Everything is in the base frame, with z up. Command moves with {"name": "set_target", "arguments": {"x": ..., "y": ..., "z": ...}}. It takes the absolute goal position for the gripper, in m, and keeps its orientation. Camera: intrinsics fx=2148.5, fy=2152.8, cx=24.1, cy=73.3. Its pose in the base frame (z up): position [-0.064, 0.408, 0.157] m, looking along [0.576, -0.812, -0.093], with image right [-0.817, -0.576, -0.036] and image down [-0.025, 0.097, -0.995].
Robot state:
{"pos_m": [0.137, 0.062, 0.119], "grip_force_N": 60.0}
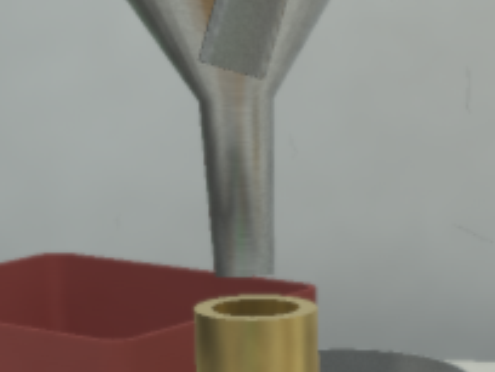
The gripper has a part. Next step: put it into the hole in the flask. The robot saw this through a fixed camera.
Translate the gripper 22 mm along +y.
{"name": "set_target", "arguments": {"x": 0.137, "y": 0.084, "z": 0.119}}
